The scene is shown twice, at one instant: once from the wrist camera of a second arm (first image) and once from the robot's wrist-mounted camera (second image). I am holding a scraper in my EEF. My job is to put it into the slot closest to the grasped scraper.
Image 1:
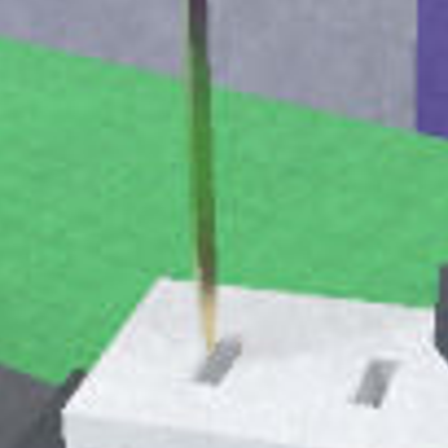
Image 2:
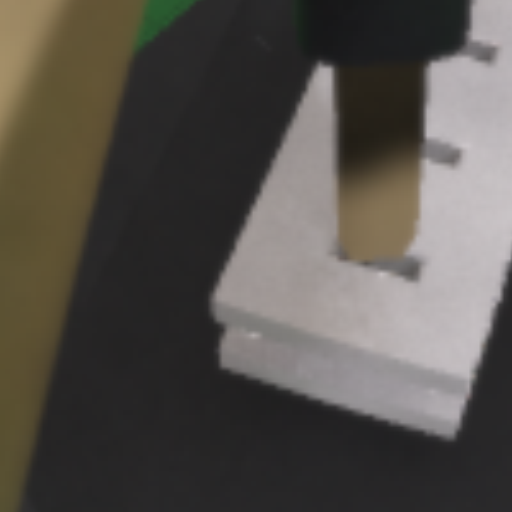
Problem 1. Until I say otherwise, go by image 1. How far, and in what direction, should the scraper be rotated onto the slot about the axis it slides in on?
23.4 degrees clockwise
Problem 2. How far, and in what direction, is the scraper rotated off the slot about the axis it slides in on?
23.4 degrees counterclockwise
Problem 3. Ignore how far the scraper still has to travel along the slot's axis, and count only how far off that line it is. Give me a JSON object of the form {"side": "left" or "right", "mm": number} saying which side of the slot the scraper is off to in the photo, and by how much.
{"side": "left", "mm": 1.3}
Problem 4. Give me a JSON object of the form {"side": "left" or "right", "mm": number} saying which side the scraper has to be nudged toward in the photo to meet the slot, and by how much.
{"side": "right", "mm": 1.3}
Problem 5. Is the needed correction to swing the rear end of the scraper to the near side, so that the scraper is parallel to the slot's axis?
Yes
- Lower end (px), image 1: (207, 338)
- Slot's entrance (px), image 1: (218, 358)
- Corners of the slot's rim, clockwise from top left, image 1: (218, 334), (245, 337), (218, 383), (190, 379)
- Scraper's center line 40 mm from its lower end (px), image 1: (195, 35)
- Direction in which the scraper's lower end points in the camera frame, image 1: [0.06, 0.93, 0.37]
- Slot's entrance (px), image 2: (378, 256)
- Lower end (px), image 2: (376, 256)
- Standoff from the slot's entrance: 2.7 mm
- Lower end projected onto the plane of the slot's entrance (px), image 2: (375, 264)
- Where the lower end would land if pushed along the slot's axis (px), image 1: (207, 356)
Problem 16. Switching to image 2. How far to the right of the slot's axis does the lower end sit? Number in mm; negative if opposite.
-0.3
